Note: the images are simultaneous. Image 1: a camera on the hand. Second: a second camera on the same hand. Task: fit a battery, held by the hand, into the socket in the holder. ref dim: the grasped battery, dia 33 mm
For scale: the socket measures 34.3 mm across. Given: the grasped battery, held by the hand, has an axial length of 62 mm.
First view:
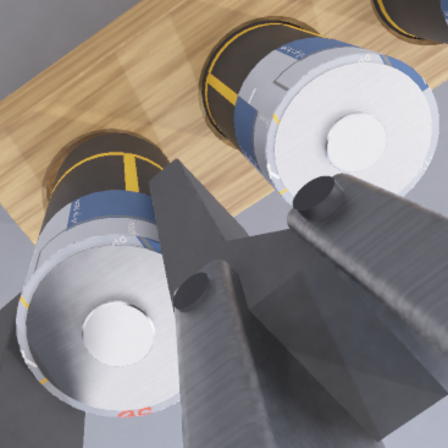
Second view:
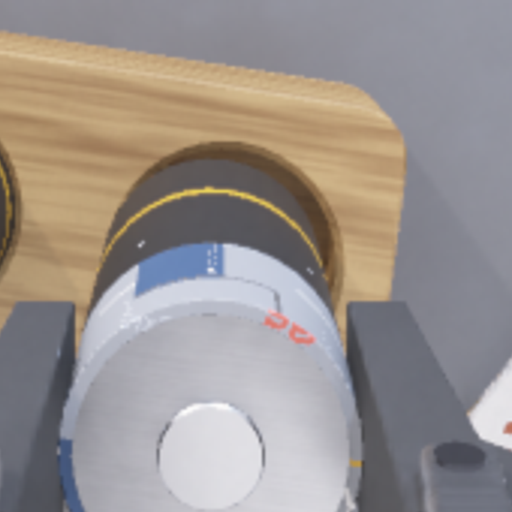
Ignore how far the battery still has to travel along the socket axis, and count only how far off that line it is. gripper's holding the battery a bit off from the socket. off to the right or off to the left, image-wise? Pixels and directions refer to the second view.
to the left
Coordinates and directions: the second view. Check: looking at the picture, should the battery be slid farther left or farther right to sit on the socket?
Farther right
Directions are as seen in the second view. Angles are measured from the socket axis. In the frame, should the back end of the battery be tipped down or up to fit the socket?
up
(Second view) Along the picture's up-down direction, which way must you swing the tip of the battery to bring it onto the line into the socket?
Downward
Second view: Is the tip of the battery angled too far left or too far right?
Too far left
